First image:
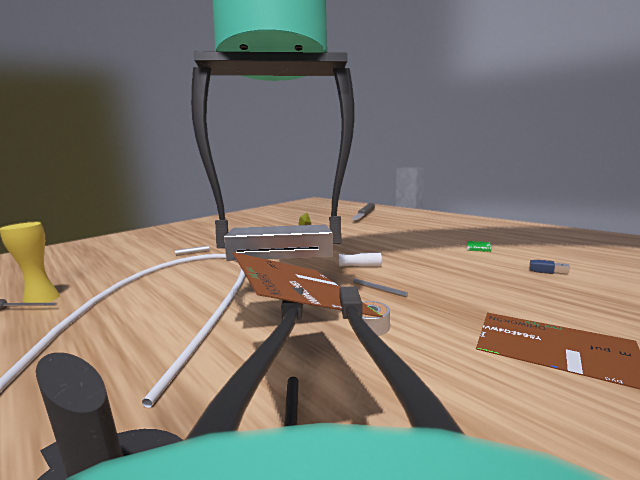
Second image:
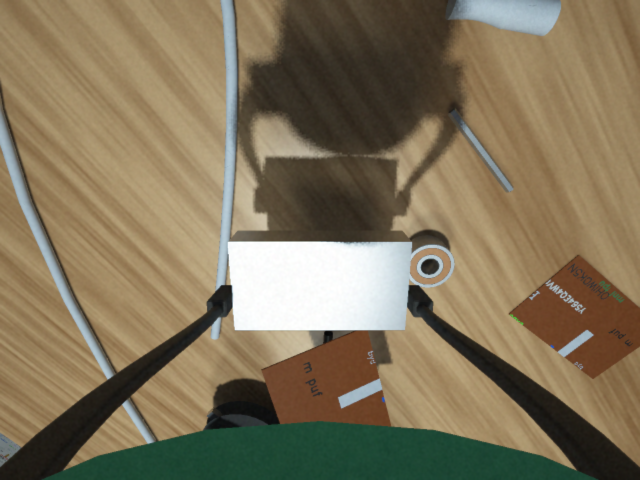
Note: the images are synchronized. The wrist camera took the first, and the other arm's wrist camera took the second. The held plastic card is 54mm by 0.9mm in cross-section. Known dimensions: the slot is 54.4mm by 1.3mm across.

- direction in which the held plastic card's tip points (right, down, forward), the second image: [-0.25, -0.93, -0.27]
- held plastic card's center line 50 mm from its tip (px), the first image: (298, 282)
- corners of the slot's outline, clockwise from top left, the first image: (238, 250), (317, 247), (317, 248), (238, 252)
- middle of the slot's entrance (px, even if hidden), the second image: (317, 318)
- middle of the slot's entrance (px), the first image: (278, 249)
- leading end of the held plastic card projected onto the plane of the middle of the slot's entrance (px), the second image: (315, 313)
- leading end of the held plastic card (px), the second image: (315, 347)
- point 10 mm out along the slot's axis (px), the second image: (317, 338)
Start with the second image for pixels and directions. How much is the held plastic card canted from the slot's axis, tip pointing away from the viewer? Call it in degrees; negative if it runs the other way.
1.4
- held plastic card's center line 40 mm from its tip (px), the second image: (335, 414)
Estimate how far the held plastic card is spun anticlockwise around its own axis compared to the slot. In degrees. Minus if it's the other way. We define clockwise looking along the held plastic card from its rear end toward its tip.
-18.1
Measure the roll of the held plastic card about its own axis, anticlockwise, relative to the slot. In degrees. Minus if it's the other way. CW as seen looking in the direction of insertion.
-18.1
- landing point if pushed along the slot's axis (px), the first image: (276, 255)
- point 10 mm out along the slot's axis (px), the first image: (277, 252)
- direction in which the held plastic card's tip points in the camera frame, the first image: [-0.34, -0.14, 0.93]
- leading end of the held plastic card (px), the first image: (276, 262)
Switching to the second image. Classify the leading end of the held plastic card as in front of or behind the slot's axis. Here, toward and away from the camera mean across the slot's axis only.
behind
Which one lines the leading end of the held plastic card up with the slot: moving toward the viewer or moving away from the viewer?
toward
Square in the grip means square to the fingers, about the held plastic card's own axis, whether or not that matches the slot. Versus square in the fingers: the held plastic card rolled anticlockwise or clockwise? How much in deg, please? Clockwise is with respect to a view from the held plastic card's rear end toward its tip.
clockwise, 17.8°
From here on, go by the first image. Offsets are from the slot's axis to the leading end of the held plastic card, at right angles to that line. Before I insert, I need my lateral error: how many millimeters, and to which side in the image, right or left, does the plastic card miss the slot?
0.9 mm, left
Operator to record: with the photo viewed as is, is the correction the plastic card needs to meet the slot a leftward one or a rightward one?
Rightward
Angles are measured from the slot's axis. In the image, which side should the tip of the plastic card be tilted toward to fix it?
Right
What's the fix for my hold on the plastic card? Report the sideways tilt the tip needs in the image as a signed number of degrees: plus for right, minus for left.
14.4°
